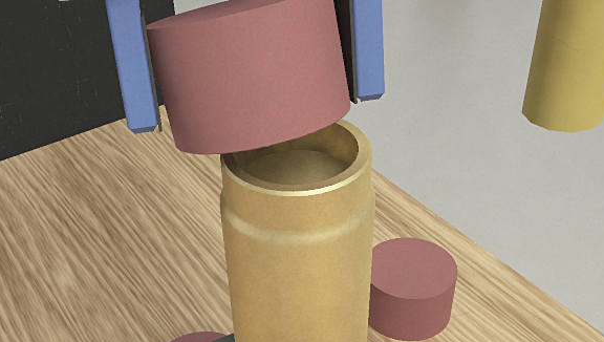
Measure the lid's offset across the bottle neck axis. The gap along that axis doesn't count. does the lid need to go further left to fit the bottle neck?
no
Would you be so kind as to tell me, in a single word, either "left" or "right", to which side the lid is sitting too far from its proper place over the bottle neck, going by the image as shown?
left
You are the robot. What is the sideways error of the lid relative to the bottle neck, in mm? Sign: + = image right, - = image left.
-8.9 mm
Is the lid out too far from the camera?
No
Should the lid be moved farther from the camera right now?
Yes
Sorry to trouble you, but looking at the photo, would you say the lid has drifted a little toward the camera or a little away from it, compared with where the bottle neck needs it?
toward
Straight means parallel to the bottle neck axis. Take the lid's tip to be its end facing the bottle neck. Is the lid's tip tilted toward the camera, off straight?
Yes.
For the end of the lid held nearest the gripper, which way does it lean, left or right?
left
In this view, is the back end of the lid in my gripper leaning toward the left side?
Yes
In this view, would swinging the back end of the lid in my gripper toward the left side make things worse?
Yes
